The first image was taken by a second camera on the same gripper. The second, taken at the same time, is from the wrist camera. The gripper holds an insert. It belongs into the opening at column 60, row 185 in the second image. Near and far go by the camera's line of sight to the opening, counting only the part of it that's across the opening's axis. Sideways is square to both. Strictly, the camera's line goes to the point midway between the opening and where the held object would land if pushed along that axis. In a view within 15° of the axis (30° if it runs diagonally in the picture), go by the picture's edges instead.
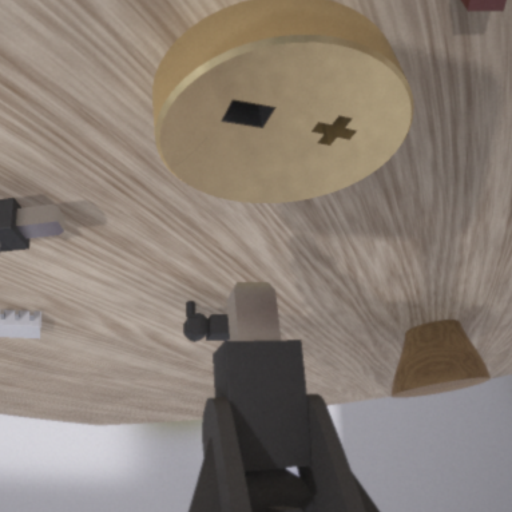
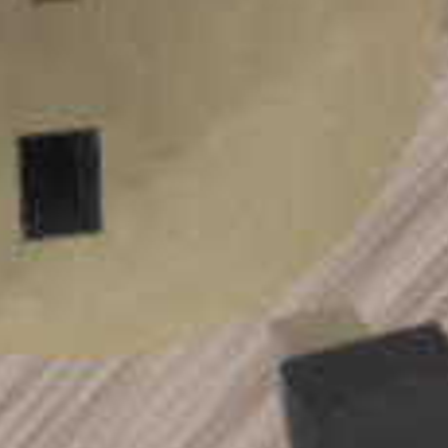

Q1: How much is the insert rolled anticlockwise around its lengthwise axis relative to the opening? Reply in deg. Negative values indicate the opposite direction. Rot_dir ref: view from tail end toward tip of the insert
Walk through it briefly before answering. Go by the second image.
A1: Across its tip, its midline runs from (274, 361) to (337, 345)
Matched to the opening, that would run from (274, 358) to (337, 349)
So it's rolled about 7° anticlockwise
=> 7
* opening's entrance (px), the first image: (248, 114)
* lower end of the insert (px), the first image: (249, 286)
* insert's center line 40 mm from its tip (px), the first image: (264, 495)
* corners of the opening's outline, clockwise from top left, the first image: (232, 100), (275, 107), (262, 127), (221, 121)
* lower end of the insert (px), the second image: (306, 353)
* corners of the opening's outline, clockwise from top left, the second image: (18, 137), (97, 129), (100, 231), (23, 240)
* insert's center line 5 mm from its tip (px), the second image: (330, 388)
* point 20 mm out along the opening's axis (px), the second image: (108, 280)
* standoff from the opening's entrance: 34.8 mm
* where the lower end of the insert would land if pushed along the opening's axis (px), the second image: (175, 174)
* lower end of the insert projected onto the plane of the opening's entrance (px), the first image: (230, 143)
